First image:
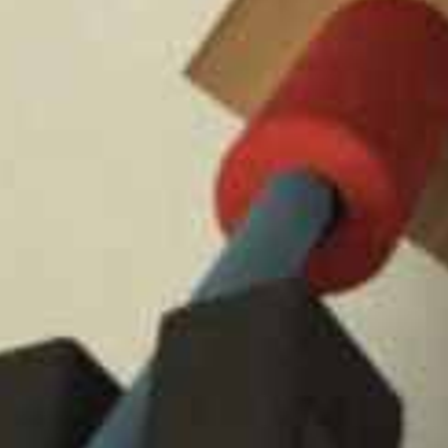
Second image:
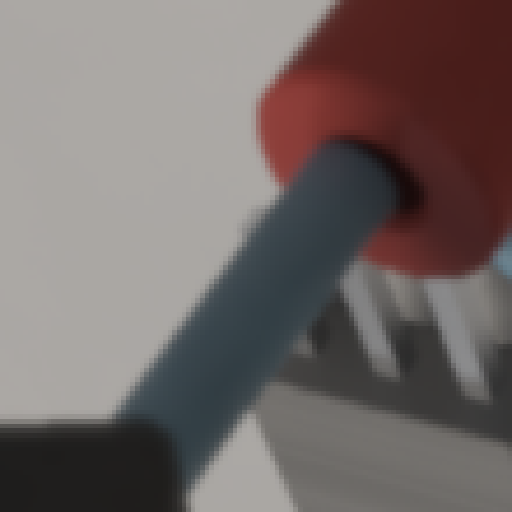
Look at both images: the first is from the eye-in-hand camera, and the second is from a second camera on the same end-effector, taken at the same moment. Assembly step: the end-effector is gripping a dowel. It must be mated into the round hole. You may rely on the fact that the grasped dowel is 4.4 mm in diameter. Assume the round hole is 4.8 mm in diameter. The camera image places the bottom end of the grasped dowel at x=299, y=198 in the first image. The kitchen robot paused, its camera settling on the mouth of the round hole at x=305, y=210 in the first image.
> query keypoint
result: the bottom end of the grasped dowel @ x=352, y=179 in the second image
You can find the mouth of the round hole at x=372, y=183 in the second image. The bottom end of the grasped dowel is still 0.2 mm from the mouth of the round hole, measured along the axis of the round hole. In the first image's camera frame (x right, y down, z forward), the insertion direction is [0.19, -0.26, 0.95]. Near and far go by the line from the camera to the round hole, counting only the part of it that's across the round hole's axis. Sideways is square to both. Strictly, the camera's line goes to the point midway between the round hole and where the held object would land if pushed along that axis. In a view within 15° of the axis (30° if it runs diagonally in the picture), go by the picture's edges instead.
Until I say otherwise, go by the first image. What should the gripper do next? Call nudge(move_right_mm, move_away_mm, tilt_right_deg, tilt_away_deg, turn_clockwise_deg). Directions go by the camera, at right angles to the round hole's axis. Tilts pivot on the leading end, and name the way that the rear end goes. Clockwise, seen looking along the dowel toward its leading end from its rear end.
nudge(0.7, 0.6, 0, 0, 0)
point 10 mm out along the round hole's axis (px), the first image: x=258, y=285
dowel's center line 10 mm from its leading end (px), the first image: x=252, y=273
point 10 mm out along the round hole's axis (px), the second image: x=253, y=348
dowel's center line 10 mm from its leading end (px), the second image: x=232, y=343
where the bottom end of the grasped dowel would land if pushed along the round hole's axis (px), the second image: x=354, y=177
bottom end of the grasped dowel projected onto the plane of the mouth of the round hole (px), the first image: x=300, y=197
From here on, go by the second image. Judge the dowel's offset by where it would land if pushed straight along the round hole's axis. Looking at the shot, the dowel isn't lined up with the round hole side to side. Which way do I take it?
Right
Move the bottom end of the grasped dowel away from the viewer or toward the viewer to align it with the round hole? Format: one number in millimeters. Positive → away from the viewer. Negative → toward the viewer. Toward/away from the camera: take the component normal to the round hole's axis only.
-0.4
